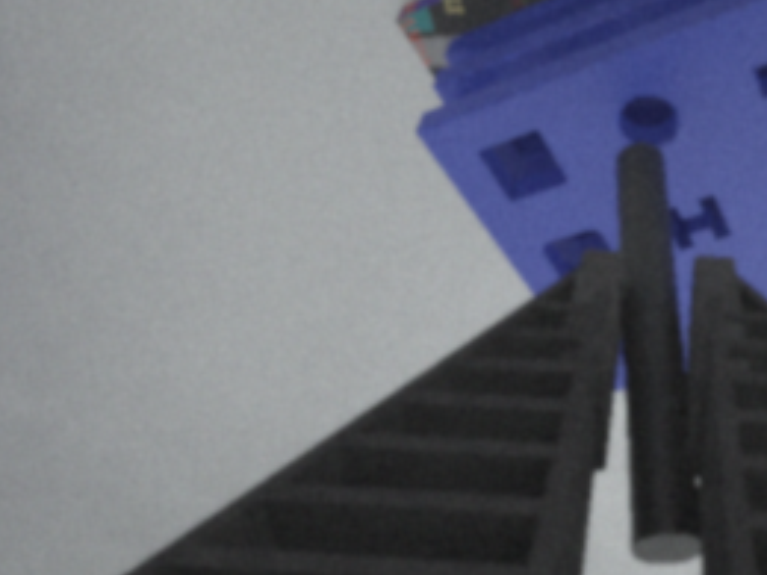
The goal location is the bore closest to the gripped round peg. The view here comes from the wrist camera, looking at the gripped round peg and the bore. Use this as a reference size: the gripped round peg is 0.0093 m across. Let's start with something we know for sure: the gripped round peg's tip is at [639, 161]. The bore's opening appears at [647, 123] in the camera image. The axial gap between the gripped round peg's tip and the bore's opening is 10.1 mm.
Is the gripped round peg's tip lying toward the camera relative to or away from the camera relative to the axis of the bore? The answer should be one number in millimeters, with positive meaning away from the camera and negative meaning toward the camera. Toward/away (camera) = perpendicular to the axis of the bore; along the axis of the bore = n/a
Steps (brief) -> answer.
Leading end at [639, 161], bore at [647, 123]
Gap along the axis ≈ 10.1 mm
Pushed straight in, it lands at [640, 131]
Its miss has a component of 7.9 px away from the camera
Scale that way ≈ 4.39 px/mm
Offset = 7.9 / 4.39 = 1.8 mm
Answer: 1.8

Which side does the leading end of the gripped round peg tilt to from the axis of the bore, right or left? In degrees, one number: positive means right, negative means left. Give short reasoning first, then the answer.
Leading end at [639, 161]
50 mm back along its center line: [655, 385]
If it were straight, that would be at [635, 370]
The difference has a component of 20.8 px right
At about 7.0 px/mm, that's 20.8 / 7.0 = 3.0 mm
Its tail end leans asin(3.0 / 50) = 3° that way, so its leading end points left
Answer: -3

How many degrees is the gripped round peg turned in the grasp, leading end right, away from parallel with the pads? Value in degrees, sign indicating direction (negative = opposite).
-6

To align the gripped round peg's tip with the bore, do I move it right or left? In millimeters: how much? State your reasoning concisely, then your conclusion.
Leading end at [639, 161], bore at [647, 123]
Gap along the axis ≈ 10.1 mm
Pushed straight in, it lands at [640, 131]
Its miss has a component of 7.1 px left
Scale that way ≈ 5.15 px/mm
Offset = 7.1 / 5.15 = 1.4 mm
Answer: right, 1.4 mm

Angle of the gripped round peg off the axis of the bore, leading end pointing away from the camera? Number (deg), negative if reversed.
-4

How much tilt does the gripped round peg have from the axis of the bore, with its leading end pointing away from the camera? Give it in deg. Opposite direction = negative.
-4

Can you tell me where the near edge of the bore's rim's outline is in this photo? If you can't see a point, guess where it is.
[648, 97]

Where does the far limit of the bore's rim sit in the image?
[647, 148]

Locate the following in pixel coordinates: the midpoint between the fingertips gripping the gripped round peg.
[656, 296]

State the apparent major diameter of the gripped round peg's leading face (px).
50 px

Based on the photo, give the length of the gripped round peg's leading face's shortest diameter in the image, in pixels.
38 px

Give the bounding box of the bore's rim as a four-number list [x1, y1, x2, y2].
[618, 97, 677, 148]

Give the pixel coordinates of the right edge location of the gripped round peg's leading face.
[664, 161]

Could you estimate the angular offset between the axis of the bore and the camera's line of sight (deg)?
33 deg

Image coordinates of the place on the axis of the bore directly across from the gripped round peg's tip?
[647, 153]
